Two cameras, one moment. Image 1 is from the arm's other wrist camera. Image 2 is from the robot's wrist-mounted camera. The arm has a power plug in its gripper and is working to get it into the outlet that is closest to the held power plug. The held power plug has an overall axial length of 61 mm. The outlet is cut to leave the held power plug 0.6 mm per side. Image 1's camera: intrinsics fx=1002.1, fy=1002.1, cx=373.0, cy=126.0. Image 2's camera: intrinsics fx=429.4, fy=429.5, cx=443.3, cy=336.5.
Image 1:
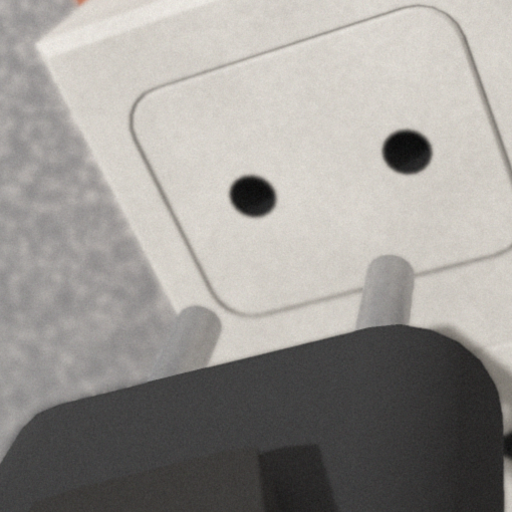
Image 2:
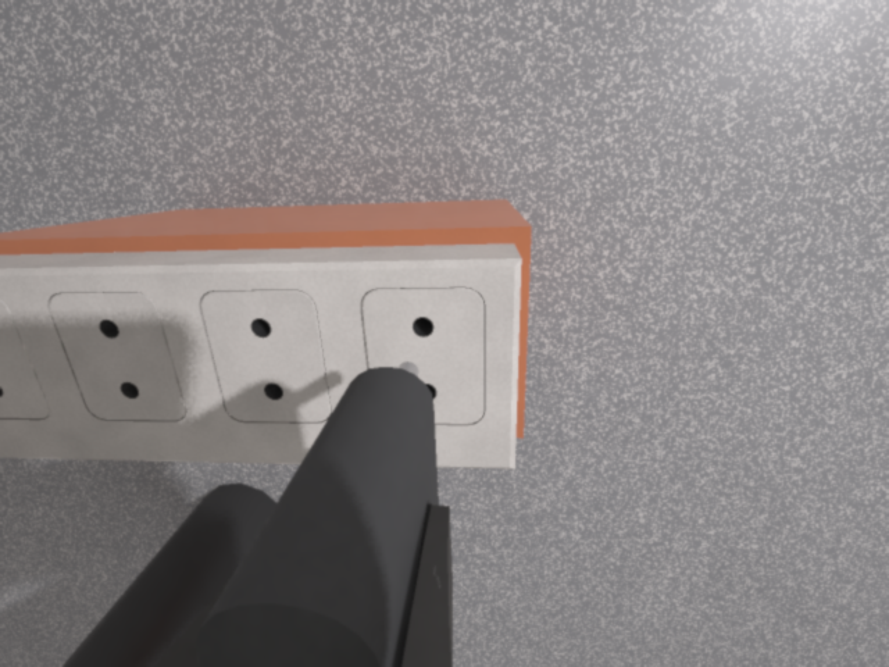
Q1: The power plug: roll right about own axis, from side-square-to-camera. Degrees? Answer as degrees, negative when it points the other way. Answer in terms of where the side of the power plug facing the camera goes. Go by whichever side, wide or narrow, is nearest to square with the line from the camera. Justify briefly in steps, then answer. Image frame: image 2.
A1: Across its leading end, its midline runs from (401, 410) to (421, 410)
Square to the camera, that would run from (401, 408) to (420, 413)
So it's rolled about 17° left
Answer: -17

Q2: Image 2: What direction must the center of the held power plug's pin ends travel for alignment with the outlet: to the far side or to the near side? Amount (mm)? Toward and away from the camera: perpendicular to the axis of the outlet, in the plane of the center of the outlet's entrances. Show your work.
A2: Image 2: leading end at (411, 410), outlet at (424, 360)
Image 1: leading end at (293, 297), outlet at (328, 174)
Let g be the gap along the axis, d the offset away from image 2's camera, and s the offset to the right in image 2
s ≈ 0.2 mm
In image 2 it looks 11.0 mm out along the axis: 0.43 g + 0.9 d = 11.0
In image 1 it looks 11.6 mm out along the axis: 0.48 g - 0.3 d - 0.82 s = 11.6
Solving: g = 24.8 mm, d = 0.4 mm
Answer: Near side, 0.4 mm
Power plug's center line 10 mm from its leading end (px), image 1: (271, 367)
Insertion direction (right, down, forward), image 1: [0.11, -0.42, 0.90]
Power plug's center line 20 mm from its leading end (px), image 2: (393, 472)
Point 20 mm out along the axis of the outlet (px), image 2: (414, 397)
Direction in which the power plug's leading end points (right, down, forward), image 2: [0.08, -0.36, 0.93]
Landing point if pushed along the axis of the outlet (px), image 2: (425, 362)
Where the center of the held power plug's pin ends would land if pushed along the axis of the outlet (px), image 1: (332, 173)

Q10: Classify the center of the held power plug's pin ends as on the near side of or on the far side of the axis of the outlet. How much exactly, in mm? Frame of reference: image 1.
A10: Near side, 0.3 mm

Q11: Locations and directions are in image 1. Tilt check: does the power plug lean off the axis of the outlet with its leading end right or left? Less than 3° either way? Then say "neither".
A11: neither

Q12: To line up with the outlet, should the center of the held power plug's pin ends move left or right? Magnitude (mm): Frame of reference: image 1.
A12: Left, 0.4 mm
